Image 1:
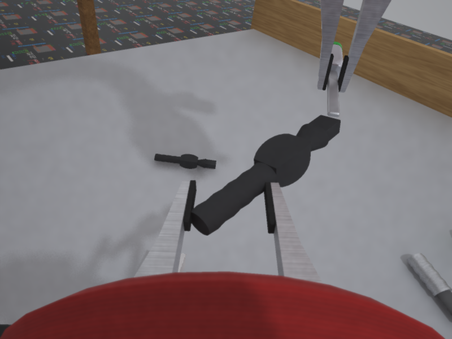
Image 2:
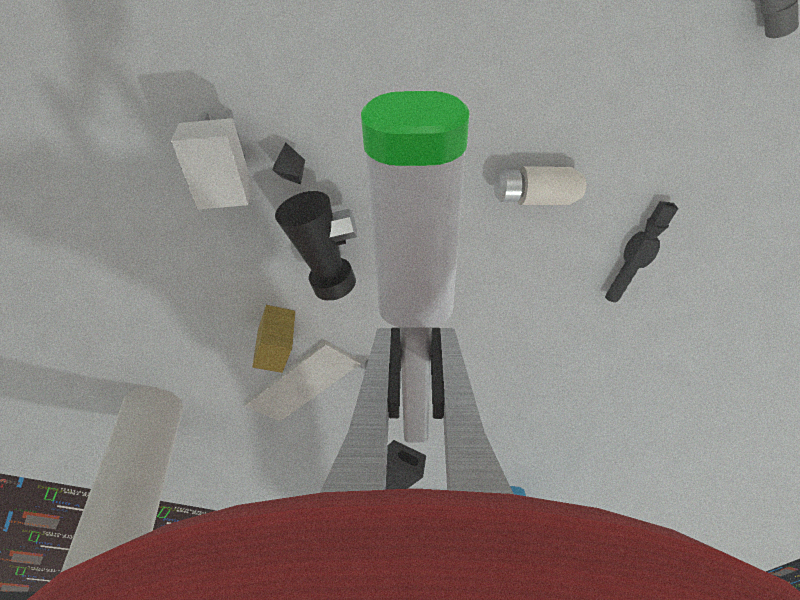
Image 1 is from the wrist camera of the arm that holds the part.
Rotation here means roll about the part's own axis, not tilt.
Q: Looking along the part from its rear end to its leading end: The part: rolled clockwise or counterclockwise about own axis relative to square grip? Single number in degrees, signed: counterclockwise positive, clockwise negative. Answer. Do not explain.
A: 9
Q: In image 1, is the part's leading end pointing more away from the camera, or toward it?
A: Away
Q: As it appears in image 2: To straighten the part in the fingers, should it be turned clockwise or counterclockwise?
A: Counterclockwise
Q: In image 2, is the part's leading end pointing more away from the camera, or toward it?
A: Toward
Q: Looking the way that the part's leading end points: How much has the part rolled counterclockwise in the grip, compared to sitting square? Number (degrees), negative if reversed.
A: 9
